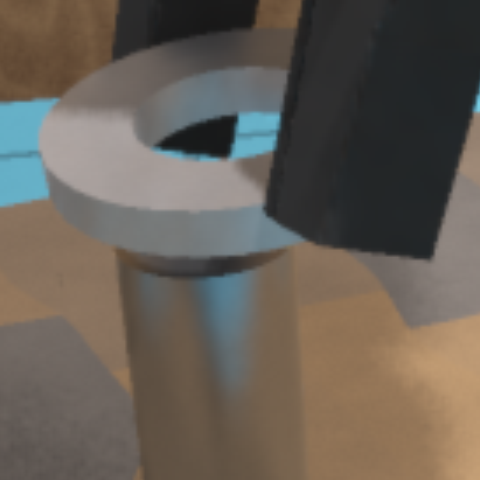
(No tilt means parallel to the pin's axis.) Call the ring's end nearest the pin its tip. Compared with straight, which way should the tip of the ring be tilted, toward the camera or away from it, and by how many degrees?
Toward the camera, 6°

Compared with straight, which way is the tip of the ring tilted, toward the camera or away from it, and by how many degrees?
Away from the camera, 6°

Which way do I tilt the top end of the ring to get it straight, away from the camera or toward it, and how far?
Away from the camera, 6 degrees

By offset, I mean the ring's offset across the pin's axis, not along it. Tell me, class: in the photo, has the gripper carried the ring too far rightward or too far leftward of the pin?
It has carried it too far rightward.

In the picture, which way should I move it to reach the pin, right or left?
left

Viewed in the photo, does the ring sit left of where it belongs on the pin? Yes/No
No

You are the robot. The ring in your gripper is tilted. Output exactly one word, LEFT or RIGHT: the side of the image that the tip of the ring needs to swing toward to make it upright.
LEFT

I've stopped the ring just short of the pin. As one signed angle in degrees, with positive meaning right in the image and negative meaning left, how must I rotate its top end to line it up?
4°

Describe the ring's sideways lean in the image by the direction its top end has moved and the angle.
Left, 4°

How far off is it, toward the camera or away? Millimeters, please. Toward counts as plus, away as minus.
+2 mm
